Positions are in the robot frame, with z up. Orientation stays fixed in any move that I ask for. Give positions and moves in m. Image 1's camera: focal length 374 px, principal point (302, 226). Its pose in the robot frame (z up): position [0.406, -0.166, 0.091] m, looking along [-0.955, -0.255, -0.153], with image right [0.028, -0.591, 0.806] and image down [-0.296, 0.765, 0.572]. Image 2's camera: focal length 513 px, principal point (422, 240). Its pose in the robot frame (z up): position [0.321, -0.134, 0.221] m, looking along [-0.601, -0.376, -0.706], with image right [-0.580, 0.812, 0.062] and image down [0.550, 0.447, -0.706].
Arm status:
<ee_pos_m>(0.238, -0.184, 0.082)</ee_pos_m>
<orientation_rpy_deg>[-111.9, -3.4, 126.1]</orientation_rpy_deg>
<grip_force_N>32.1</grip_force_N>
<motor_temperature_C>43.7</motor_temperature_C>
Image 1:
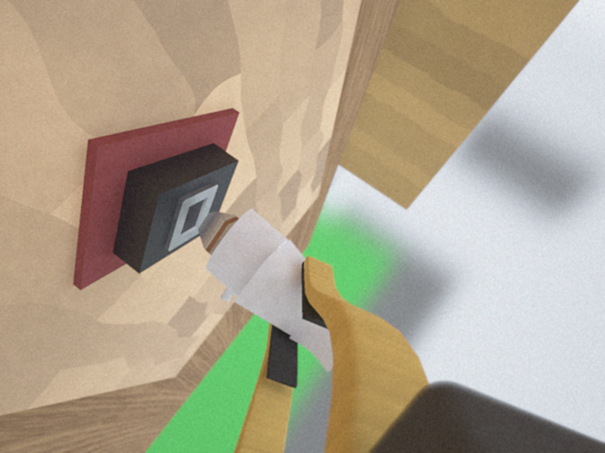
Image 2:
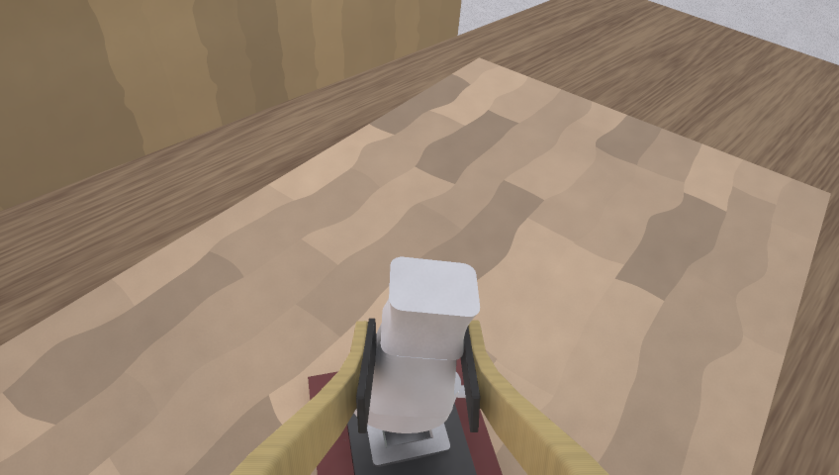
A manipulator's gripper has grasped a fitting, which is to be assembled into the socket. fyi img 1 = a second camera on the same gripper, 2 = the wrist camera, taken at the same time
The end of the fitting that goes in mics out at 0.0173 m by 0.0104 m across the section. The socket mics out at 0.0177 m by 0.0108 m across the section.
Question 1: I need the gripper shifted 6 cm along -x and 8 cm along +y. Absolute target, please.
(0.178, -0.104, 0.082)
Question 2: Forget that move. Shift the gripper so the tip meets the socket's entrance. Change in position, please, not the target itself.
(-0.004, 0.002, -0.007)
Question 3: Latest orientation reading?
[-111.9, -3.4, 126.1]
